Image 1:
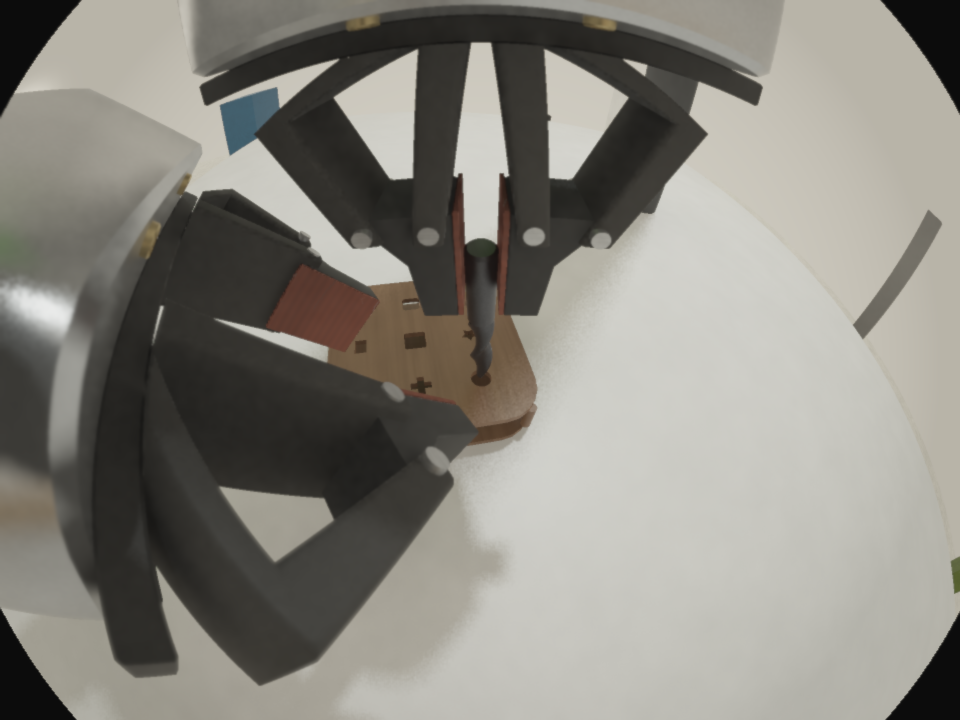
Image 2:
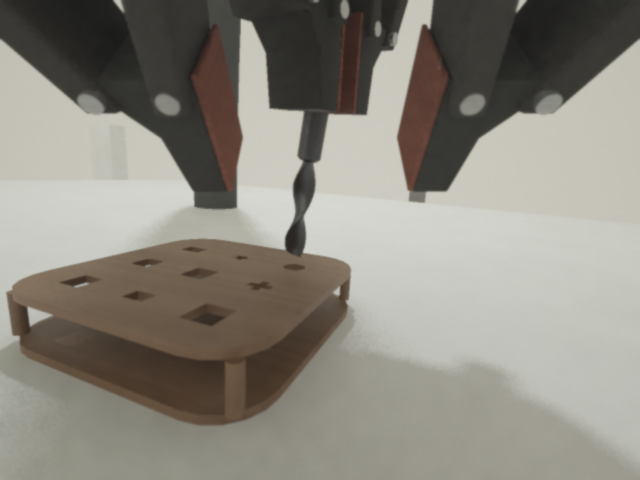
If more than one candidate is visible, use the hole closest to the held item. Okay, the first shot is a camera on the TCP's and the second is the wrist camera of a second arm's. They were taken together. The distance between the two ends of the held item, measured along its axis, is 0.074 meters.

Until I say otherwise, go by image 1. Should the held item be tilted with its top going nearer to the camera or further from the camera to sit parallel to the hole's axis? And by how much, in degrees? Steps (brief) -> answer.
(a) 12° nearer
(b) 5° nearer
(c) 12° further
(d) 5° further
If it were straight, the held item would be seen about 38° from end-on
It's seen about 26° from end-on
Its top leans 38 - 26 = 12° nearer to the camera, so its bottom points further from the camera
Answer: c
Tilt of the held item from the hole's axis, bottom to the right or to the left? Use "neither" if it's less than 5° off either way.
neither
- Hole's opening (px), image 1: (481, 377)
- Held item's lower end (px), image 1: (481, 368)
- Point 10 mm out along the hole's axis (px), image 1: (483, 364)
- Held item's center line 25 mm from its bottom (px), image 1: (481, 340)
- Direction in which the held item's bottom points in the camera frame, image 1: [0.00, 0.45, 0.90]
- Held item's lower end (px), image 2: (293, 252)
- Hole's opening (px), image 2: (294, 267)
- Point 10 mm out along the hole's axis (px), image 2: (295, 245)
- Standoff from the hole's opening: 6.9 mm
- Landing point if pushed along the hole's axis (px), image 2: (292, 267)
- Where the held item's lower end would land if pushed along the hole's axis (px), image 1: (479, 377)
